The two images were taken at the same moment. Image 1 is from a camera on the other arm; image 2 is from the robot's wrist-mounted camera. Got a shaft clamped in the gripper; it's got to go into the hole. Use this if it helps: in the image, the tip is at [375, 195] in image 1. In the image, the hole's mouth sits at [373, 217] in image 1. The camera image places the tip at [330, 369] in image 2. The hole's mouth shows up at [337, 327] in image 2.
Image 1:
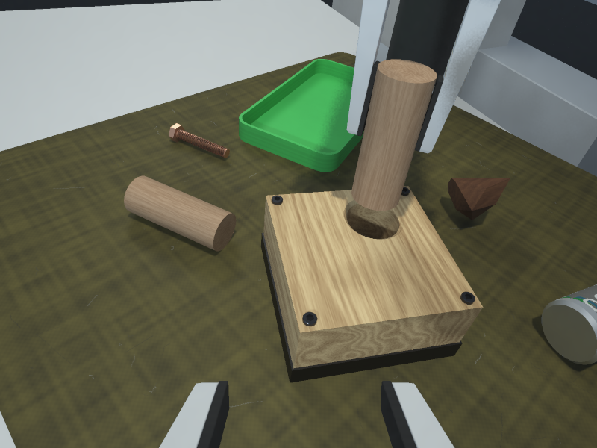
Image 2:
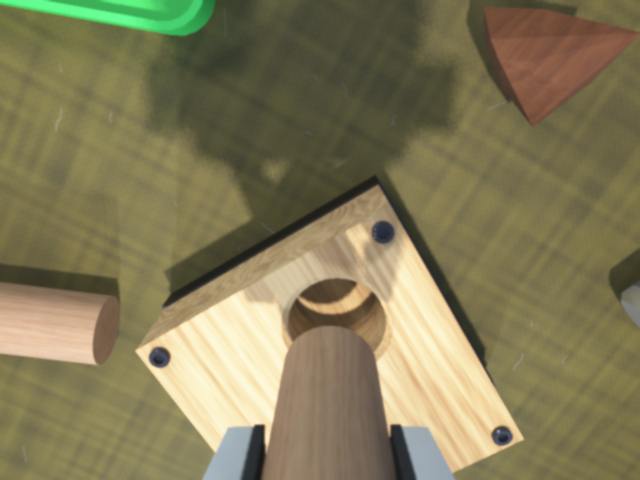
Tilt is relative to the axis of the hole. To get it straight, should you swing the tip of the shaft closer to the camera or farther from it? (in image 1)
farther

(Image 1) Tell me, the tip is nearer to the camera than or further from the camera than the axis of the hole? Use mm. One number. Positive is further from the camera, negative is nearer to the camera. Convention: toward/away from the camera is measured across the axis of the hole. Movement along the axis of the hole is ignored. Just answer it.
-3.4

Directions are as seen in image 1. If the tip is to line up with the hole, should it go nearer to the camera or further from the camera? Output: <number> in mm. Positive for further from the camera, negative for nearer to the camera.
3.4

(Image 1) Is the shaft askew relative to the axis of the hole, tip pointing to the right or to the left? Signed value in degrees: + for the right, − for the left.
1

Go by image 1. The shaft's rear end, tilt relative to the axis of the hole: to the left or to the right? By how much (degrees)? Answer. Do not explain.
1° left
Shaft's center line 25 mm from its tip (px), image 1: [385, 154]
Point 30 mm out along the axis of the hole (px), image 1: [386, 174]
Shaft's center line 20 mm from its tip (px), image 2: [329, 412]
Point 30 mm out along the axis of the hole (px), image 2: [341, 382]
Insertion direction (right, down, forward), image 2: [0.00, -0.29, 0.96]
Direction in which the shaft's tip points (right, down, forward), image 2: [0.02, -0.25, 0.97]
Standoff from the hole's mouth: 17.9 mm
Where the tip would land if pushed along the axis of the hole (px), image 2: [329, 337]
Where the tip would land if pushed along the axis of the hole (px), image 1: [368, 220]
